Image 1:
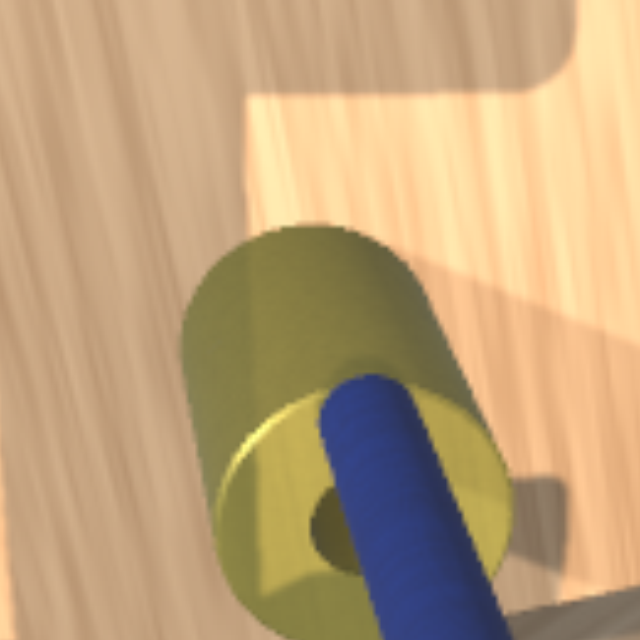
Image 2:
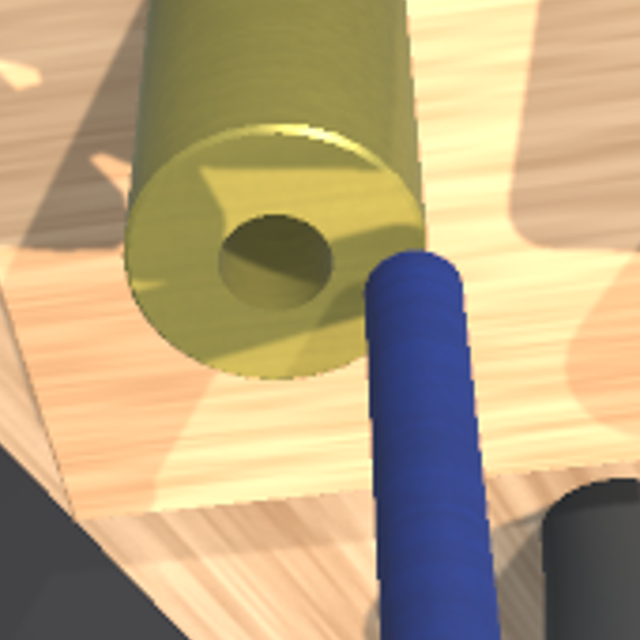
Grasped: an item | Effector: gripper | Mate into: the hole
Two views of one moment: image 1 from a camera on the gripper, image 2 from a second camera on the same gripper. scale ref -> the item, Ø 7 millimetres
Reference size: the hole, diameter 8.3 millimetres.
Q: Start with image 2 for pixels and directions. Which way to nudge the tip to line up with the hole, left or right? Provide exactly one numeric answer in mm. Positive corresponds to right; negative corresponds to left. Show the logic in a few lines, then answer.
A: Tip at [413, 291], hole at [275, 263]
Gap along the axis ≈ 3.6 mm
Pushed straight in, it lands at [411, 261]
Its miss has a component of 135.6 px right
Scale that way ≈ 13.86 px/mm
Offset = 135.6 / 13.86 = 9.8 mm
=> -9.8
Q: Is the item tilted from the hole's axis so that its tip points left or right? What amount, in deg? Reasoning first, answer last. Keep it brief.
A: Tip at [413, 291]
30 mm back along its center line: [437, 598]
If it were straight, that would be at [437, 598]
The difference has a component of 0.0 px right
At about 16.87 px/mm, that's 0.0 / 16.87 = 0.0 mm
Its rear end leans asin(0.0 / 30) = 0° that way
=> 0°
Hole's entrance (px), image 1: [367, 524]
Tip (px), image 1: [368, 421]
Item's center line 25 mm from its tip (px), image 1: [430, 592]
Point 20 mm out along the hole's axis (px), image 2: [274, 448]
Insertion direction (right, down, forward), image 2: [0.01, -0.75, 0.66]
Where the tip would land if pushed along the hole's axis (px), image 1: [361, 400]
